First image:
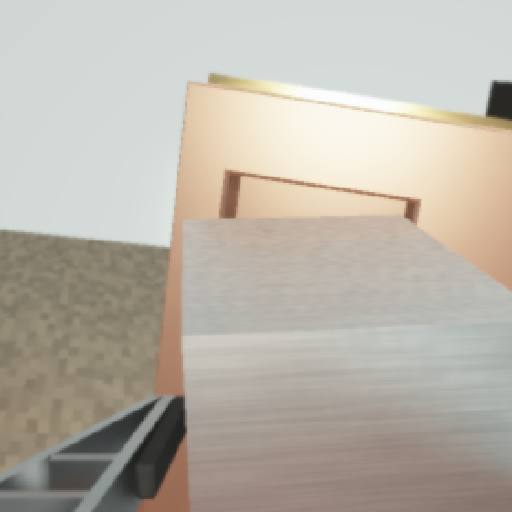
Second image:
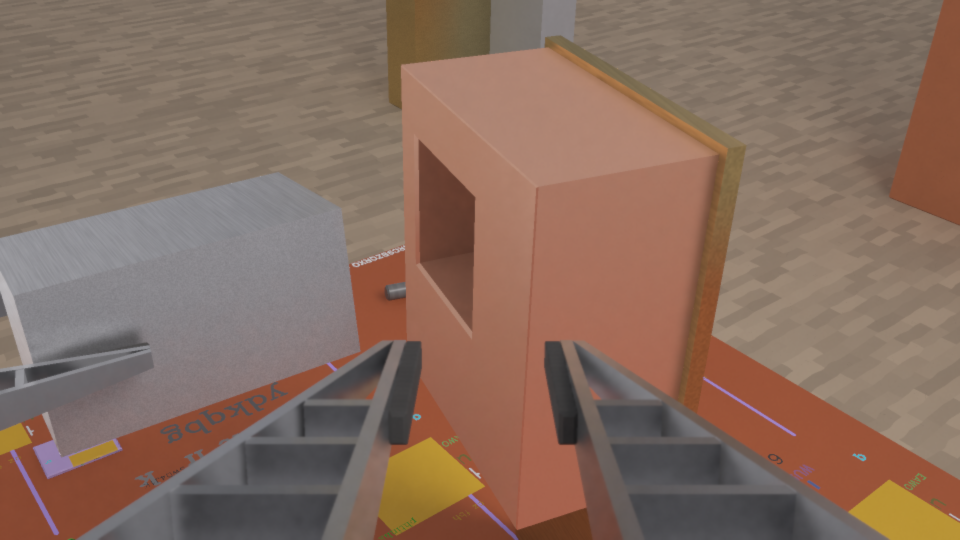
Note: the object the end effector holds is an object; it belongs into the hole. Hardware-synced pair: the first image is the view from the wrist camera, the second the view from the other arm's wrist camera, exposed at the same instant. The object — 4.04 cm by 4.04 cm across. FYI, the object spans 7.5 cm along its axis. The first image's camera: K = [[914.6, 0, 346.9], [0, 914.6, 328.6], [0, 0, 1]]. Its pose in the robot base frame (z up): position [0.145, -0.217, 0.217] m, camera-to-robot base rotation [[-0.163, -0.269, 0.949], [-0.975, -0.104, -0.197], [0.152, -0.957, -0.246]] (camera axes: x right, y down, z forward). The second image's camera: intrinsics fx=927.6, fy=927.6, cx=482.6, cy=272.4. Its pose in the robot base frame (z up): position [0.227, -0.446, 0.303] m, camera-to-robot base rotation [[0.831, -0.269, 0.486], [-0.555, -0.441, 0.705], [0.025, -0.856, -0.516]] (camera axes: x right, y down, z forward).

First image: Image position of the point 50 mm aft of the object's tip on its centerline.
[336, 417]

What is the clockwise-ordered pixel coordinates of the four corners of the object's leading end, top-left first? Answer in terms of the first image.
[183, 219], [400, 214], [396, 414], [192, 426]

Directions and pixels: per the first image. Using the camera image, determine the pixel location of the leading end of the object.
[295, 321]

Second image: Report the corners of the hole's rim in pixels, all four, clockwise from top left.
[415, 138], [473, 199], [470, 334], [416, 263]

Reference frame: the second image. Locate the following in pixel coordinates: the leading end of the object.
[318, 259]

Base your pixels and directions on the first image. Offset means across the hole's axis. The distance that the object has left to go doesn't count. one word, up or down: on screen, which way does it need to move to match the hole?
up

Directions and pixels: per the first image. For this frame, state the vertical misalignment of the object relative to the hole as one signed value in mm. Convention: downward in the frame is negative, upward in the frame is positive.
-0.7 mm

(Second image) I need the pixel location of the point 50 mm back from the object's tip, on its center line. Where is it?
[132, 313]

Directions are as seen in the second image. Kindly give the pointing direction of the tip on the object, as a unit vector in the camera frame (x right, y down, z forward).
[0.83, -0.28, 0.49]

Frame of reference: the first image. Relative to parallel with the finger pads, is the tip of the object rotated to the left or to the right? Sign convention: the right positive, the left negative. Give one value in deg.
-10

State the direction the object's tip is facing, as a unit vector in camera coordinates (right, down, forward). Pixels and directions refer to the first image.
[-0.17, -0.27, 0.95]

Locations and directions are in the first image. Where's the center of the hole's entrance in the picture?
[309, 280]

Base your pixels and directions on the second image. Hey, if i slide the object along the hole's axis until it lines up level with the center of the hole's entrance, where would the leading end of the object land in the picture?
[440, 235]

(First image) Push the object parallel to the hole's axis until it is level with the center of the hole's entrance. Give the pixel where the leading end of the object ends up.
[303, 284]

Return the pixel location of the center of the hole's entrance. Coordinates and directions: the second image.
[442, 234]

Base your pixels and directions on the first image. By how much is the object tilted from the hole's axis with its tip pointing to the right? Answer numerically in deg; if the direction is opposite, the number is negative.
-10

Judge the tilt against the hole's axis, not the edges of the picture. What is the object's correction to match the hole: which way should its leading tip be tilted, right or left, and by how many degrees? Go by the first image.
Right, 10 degrees

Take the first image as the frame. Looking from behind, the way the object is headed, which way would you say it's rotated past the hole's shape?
Counterclockwise.

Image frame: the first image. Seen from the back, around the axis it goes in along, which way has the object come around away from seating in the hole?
Counterclockwise

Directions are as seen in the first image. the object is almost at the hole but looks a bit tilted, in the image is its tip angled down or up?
its tip is angled up.

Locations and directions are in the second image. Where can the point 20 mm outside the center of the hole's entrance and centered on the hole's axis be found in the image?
[375, 247]

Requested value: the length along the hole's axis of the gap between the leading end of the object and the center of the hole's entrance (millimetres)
36.1 mm

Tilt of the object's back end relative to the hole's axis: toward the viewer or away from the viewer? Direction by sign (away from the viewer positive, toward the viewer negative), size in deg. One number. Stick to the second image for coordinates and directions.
-8

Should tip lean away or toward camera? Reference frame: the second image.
toward
